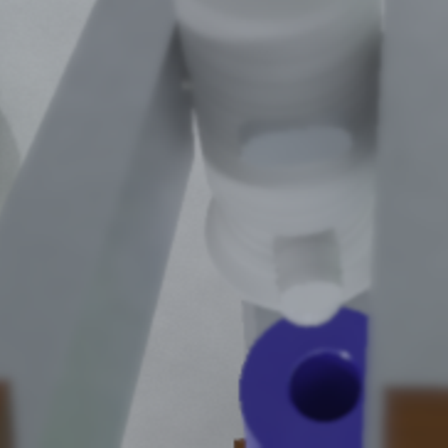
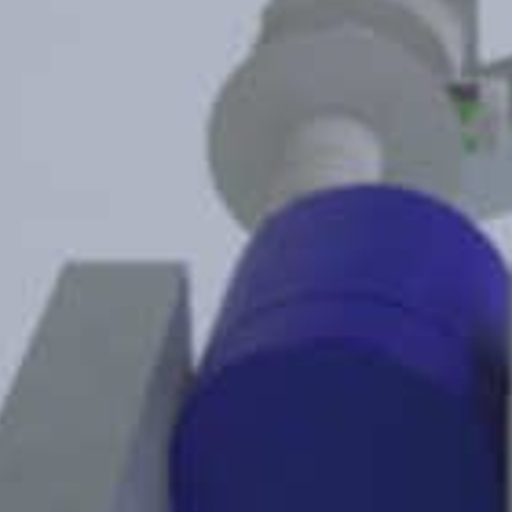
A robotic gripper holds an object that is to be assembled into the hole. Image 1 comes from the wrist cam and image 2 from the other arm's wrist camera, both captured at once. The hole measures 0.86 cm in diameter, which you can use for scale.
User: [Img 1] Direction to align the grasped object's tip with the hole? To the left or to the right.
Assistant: Right
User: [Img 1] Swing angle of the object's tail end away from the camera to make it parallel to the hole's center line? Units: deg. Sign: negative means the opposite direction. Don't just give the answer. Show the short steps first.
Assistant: Tip at (309, 296)
50 mm back along its center line: (283, 38)
If it were straight, that would be at (291, 44)
The difference has a component of 6.3 px further from the camera
At about 8.87 px/mm, that's 6.3 / 8.87 = 0.7 mm
Its tail end leans asin(0.7 / 50) = 1° that way, so its tip points nearer to the camera
Final answer: -1
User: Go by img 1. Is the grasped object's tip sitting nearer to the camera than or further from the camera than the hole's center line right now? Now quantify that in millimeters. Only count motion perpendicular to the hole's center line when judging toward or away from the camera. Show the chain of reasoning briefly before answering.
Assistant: Img 1: tip at (309, 296), hole at (325, 385)
Img 2: tip at (313, 236), hole at (373, 320)
Let g be the gap along the axis, d the offset away from img 1's camera, and s the offset to the right in img 1
s ≈ -1.1 mm
In img 1 it looks 9.9 mm out along the axis: 0.4 g + 0.92 d + 0.01 s = 9.9
In img 2 it looks 5.0 mm out along the axis: 0.44 g - 0.23 d - 0.87 s = 5.0
Solving: g = 12.1 mm, d = 5.5 mm
Final answer: Further, 5.5 mm
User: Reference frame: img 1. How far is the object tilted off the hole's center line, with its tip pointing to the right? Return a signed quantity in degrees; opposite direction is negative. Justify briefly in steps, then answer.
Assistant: Tip at (309, 296)
50 mm back along its center line: (283, 38)
If it were straight, that would be at (291, 44)
The difference has a component of 8.2 px to the left
At about 10.92 px/mm, that's 8.2 / 10.92 = 0.8 mm
Its tail end leans asin(0.8 / 50) = 1° that way, so its tip points to the right
Final answer: 1
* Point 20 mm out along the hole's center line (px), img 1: (320, 308)
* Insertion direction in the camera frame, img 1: [-0.03, 0.66, 0.75]
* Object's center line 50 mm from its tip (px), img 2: (370, 14)
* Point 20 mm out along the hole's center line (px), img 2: (399, 207)
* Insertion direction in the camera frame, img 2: [-0.04, 0.35, -0.94]
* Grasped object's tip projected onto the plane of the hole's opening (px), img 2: (291, 306)
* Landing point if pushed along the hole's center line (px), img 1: (312, 342)
